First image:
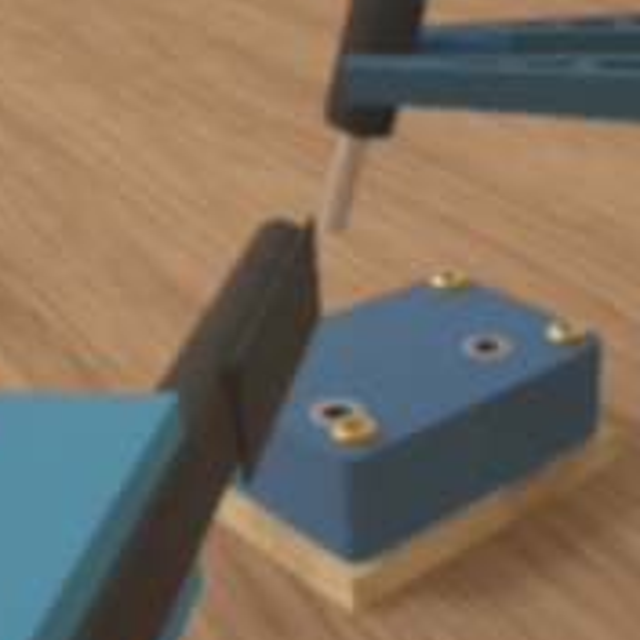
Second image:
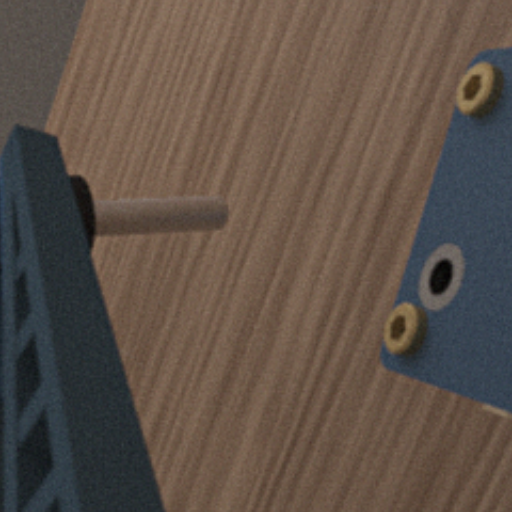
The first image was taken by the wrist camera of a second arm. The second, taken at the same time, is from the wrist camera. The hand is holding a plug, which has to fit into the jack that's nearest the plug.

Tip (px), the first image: (331, 229)
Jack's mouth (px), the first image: (336, 412)
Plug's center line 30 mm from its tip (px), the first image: (378, 43)
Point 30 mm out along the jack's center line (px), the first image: (327, 234)
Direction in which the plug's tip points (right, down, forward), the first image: [-0.32, 0.78, 0.54]
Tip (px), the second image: (222, 212)
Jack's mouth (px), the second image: (441, 277)
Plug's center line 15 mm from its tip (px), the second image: (103, 218)
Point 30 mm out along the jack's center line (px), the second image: (224, 214)
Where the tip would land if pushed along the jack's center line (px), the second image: (444, 277)
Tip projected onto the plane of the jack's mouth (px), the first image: (340, 410)
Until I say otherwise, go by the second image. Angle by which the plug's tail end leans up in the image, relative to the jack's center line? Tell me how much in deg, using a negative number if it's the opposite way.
-17
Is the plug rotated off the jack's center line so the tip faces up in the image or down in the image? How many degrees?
Up, 17°
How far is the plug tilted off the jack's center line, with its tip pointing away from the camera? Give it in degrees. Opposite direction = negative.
6
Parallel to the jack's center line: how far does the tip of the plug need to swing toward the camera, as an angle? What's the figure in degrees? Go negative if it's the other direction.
6
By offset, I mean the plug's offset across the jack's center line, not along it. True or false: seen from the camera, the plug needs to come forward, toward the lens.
False
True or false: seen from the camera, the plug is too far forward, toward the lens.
True
